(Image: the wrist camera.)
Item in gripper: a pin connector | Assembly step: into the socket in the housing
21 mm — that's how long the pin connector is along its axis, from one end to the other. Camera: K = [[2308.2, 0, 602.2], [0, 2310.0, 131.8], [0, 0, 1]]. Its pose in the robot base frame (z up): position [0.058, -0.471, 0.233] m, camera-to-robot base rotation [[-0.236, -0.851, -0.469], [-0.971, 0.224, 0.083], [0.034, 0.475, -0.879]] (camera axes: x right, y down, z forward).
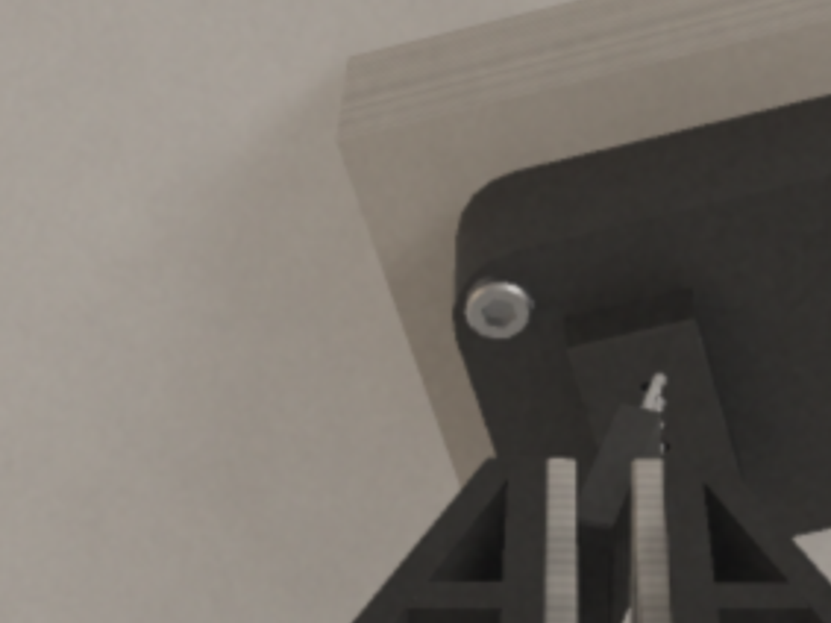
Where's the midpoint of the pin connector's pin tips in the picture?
x=658, y=424
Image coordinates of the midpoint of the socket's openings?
x=658, y=428
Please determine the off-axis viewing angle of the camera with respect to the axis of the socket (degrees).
36
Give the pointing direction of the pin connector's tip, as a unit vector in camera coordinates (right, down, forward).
[0.28, -0.51, 0.82]
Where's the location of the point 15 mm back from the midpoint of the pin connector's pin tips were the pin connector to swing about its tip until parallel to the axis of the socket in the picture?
x=668, y=531
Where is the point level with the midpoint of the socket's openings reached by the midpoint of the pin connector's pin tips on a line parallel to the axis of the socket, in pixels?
x=644, y=271
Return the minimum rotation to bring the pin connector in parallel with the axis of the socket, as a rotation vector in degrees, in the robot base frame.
[18, -1, 0]
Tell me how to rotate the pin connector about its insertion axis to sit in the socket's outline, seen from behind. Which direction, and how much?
Counterclockwise, 15 degrees
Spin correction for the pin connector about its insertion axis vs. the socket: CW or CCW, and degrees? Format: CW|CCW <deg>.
CCW 15
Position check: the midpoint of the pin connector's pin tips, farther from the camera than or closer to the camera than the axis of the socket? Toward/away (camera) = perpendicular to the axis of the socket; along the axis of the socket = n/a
Closer
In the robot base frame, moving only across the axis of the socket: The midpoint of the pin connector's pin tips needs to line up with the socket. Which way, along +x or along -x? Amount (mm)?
18.6 mm -x
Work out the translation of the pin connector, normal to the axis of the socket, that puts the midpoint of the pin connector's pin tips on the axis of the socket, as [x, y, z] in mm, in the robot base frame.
[-18.6, 2.8, 0.0]
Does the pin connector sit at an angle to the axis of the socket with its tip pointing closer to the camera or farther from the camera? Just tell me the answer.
Closer
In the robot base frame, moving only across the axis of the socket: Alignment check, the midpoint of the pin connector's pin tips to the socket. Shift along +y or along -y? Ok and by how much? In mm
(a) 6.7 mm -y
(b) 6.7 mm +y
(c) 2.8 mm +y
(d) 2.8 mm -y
c
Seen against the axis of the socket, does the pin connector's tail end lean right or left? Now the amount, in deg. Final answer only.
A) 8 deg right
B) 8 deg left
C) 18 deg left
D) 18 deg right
C
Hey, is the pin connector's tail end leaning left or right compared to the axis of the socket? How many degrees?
18 deg left
